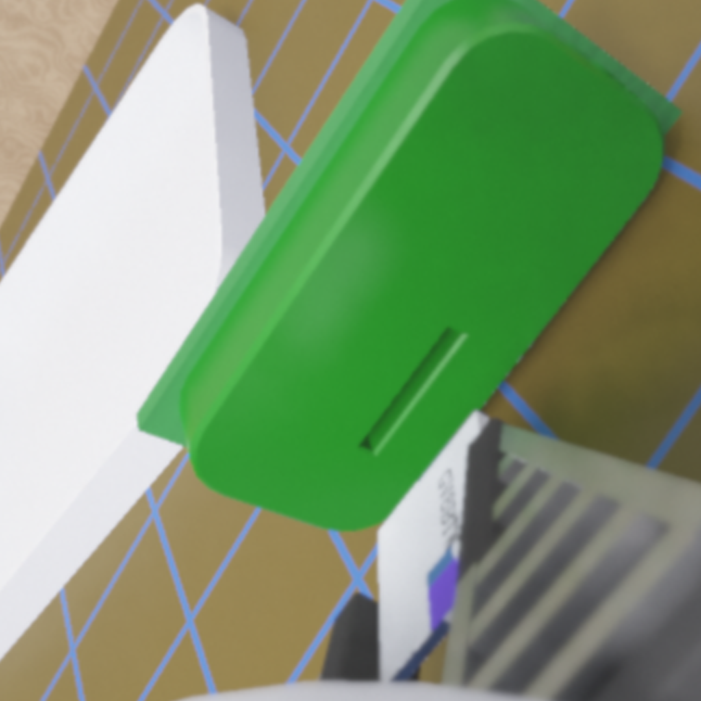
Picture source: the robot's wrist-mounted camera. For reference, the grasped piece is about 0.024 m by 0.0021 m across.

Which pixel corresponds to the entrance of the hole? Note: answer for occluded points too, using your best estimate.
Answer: (410, 392)

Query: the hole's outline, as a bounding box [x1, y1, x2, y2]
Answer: [360, 328, 463, 453]

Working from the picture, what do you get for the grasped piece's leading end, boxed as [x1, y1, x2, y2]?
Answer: [378, 408, 487, 537]

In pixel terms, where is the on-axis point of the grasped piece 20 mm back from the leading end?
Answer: (439, 562)

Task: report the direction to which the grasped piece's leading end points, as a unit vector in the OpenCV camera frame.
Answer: [-0.11, -0.51, 0.86]

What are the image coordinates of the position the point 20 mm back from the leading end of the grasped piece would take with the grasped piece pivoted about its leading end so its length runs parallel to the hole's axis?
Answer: (476, 572)

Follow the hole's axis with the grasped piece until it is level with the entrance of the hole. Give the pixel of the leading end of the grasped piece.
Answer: (389, 383)

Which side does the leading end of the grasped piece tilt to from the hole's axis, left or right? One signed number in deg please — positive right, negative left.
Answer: 10

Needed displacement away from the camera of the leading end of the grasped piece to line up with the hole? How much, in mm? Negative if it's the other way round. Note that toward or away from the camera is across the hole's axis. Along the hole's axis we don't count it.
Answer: 3

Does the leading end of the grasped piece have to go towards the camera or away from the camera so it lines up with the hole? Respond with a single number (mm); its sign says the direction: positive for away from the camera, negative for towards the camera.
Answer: 3

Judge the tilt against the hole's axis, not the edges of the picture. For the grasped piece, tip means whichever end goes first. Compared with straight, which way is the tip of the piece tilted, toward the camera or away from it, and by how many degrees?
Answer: Away from the camera, 11°

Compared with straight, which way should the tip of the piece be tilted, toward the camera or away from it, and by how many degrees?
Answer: Toward the camera, 11°
